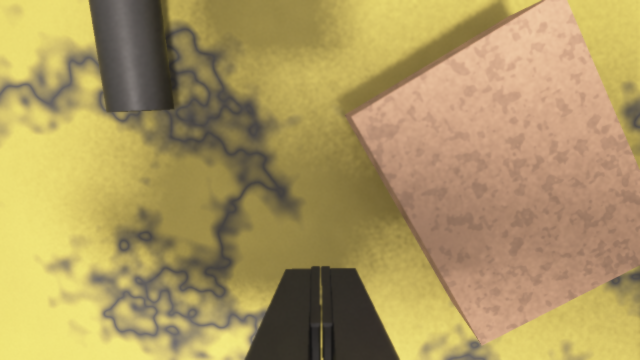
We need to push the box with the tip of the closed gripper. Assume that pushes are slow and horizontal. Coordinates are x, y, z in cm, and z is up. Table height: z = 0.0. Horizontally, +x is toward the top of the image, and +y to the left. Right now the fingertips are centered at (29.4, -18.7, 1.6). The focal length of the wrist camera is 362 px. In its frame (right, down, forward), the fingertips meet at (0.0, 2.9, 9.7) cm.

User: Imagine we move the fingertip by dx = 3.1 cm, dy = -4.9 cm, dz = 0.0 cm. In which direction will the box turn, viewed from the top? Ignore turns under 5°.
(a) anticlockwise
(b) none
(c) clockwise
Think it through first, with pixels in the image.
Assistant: The push goes from (320, 286) to (514, 174).
In the image, it goes mostly right.
The center of mass is at (495, 176). Projected to the push's height, it's at (504, 179).
The push's line passes through the center of mass.
Pushing right, through the center of mass, slides it with almost no turn.
Answer: b
